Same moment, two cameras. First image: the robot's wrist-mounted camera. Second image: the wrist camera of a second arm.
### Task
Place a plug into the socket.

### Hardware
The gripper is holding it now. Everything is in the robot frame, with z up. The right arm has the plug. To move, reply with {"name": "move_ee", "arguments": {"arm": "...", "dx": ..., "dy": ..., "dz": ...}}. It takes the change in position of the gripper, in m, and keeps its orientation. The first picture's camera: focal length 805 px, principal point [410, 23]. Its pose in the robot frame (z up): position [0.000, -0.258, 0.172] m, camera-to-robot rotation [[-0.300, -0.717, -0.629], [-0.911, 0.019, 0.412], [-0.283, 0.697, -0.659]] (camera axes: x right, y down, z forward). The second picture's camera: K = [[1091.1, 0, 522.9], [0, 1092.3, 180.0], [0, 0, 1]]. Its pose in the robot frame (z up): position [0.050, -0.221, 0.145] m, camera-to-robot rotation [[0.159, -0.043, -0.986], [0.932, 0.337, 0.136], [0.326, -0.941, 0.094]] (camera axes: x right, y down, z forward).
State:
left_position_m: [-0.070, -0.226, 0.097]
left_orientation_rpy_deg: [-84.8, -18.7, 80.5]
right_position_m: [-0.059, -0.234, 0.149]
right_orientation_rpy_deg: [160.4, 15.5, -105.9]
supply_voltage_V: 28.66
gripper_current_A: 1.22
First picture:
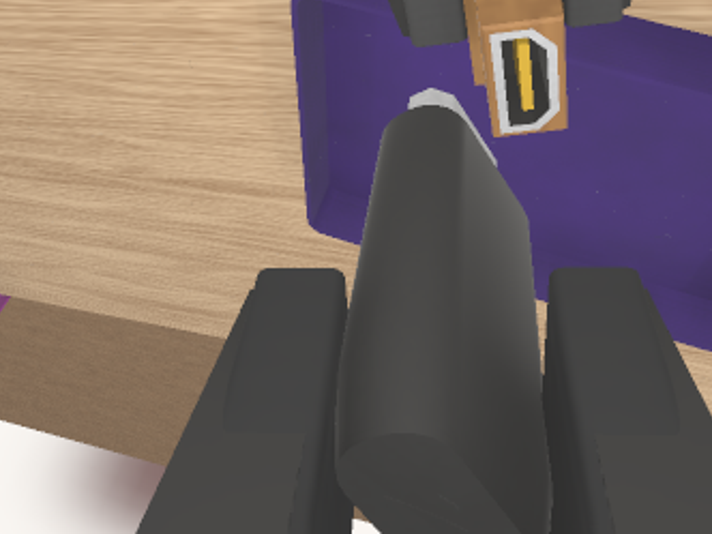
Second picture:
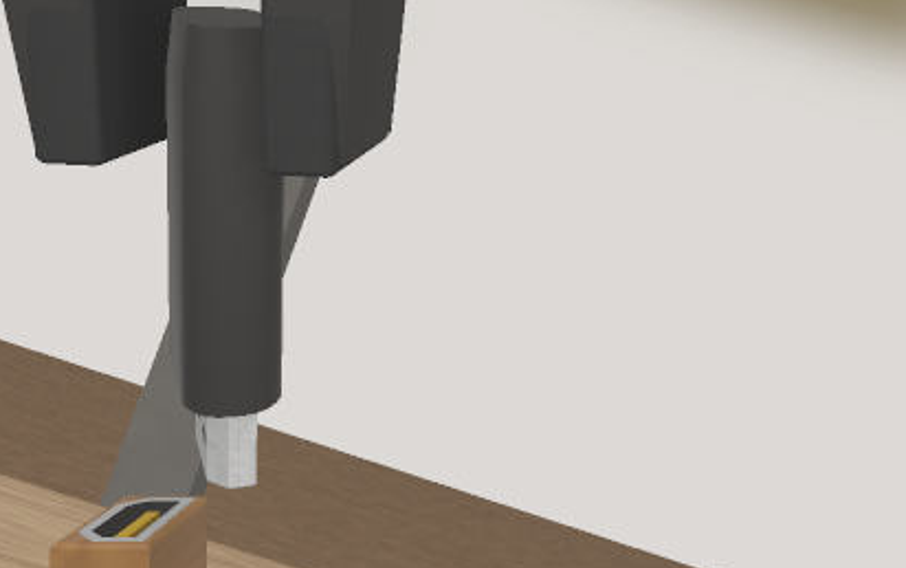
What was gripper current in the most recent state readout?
1.22 A
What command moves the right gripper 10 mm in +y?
{"name": "move_ee", "arguments": {"arm": "right", "dx": 0.000, "dy": 0.010, "dz": 0.000}}
